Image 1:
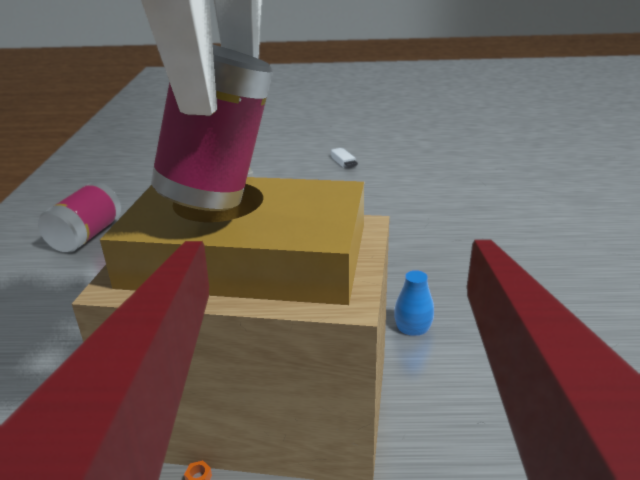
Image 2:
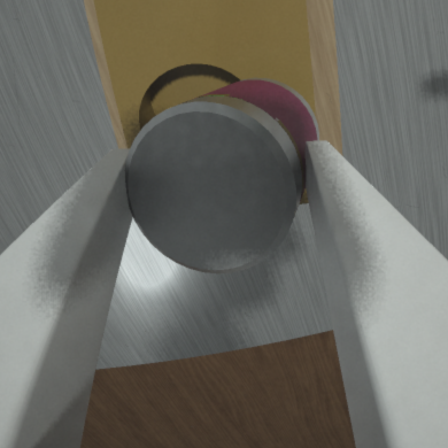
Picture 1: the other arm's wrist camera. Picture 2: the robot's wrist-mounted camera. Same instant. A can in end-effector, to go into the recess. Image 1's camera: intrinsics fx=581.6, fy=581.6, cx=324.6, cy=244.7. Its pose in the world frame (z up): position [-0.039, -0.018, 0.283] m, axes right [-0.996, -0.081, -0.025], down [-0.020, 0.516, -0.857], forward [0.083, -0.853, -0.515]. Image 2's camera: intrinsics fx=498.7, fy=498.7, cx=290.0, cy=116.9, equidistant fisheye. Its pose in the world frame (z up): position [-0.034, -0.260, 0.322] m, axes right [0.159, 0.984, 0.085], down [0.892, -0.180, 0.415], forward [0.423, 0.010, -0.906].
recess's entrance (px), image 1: (218, 200)
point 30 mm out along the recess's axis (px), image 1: (211, 148)

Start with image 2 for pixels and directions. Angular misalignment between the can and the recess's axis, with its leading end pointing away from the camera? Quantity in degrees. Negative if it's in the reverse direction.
14
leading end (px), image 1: (196, 194)
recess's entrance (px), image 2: (198, 121)
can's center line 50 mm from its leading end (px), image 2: (224, 173)
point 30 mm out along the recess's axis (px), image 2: (191, 158)

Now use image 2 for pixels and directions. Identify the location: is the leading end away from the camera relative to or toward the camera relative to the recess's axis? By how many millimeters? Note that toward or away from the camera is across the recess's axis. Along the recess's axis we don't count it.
toward, 3 mm

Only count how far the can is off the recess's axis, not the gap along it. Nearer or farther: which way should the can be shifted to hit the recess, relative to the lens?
Farther
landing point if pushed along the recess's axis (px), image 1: (200, 221)
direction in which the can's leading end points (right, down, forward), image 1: [-0.28, 0.89, 0.36]

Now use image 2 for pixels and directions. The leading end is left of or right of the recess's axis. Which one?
right
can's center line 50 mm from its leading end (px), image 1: (217, 94)
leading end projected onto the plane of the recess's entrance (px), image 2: (259, 119)
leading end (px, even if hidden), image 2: (260, 136)
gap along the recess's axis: 15 mm

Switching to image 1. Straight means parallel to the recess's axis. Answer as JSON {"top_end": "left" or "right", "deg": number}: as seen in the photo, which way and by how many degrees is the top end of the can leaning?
{"top_end": "right", "deg": 19}

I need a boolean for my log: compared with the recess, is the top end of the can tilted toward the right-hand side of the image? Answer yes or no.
yes
